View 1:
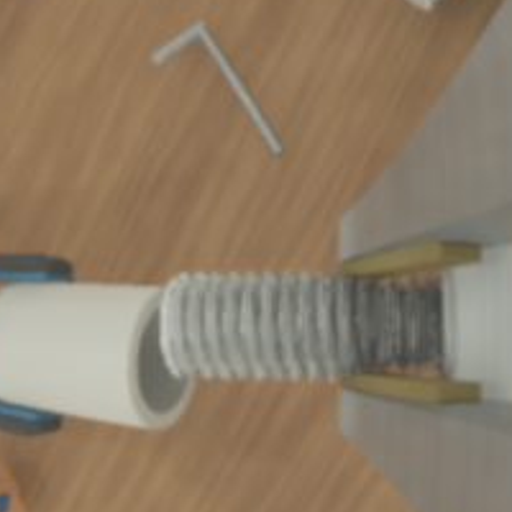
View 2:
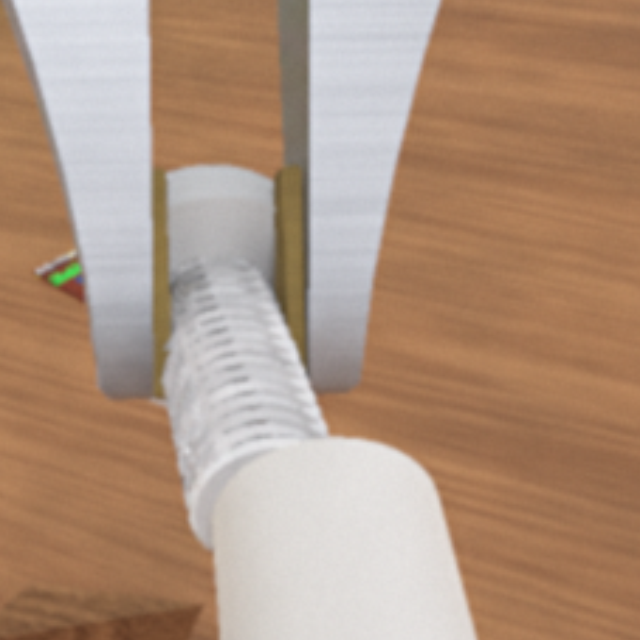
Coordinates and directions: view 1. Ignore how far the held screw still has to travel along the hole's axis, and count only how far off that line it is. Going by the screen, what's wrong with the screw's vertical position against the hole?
It's high
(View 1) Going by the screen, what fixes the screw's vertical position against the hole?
Bring it lower
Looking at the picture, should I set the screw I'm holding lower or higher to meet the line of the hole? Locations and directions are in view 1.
lower
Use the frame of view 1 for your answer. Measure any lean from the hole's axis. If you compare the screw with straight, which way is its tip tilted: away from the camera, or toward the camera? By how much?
Toward the camera, 8 degrees
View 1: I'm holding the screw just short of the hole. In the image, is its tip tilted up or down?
Down
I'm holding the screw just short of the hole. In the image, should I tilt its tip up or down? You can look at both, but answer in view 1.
Up
